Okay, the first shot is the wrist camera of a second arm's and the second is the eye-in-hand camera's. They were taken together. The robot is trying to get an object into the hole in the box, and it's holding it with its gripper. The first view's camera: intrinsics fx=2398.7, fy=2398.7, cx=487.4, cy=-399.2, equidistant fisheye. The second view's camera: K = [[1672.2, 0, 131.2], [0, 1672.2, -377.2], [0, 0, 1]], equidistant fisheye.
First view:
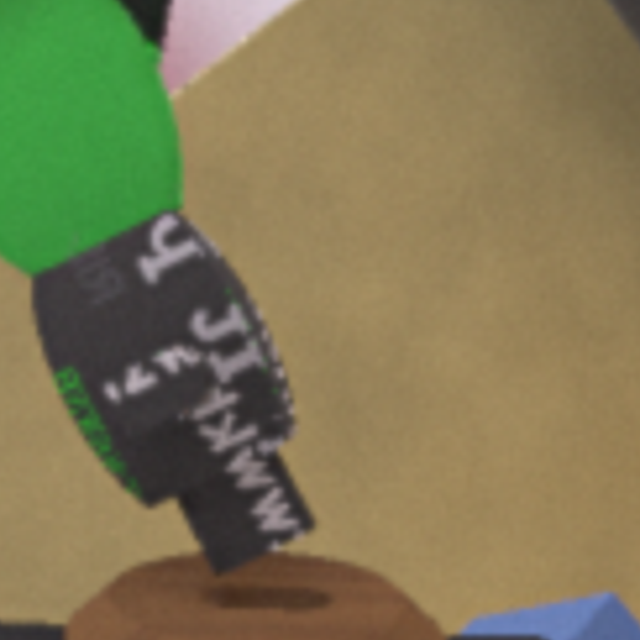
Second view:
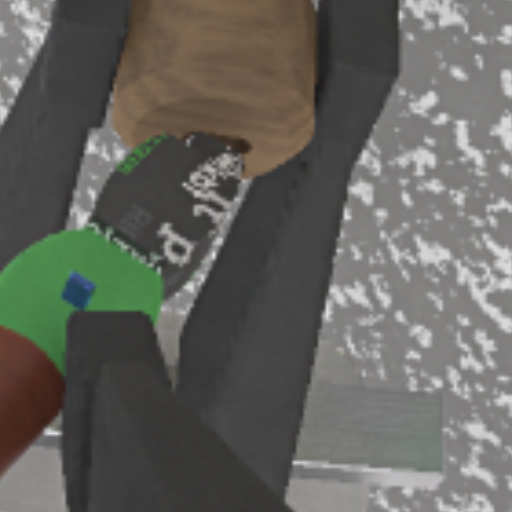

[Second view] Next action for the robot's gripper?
Tilt the object's tail end 26° right and 20° away from the camera, pivoting on its tip. Roll it 3° counterclockwise, as seen from its tail end. Move the object 1.8 mm away from the camera. Then slide it straight in.

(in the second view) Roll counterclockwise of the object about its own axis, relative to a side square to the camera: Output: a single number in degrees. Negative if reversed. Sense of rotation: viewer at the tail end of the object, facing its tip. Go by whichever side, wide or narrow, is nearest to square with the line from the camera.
12

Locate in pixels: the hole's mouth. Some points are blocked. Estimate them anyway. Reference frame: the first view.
x=266, y=598

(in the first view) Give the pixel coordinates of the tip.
x=267, y=552

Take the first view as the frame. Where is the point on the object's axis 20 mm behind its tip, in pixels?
x=102, y=234

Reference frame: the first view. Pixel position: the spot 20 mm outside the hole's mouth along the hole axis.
x=274, y=246

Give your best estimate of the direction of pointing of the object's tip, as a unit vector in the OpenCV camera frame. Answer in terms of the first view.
[0.47, 0.85, -0.25]

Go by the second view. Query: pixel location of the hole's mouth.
x=216, y=144

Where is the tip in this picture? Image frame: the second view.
x=218, y=151

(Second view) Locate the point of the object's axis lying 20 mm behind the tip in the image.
x=116, y=265

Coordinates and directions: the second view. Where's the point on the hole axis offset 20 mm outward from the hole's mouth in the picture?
x=204, y=317

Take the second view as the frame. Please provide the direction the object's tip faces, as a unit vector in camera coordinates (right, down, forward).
[0.51, -0.29, 0.81]

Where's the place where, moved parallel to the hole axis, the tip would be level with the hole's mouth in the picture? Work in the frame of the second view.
x=219, y=134

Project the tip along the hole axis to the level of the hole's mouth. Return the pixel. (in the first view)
x=266, y=587

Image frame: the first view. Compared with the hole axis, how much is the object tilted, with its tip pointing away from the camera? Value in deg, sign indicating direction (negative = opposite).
-15

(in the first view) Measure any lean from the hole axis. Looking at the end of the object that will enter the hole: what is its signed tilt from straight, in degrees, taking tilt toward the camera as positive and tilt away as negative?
15°
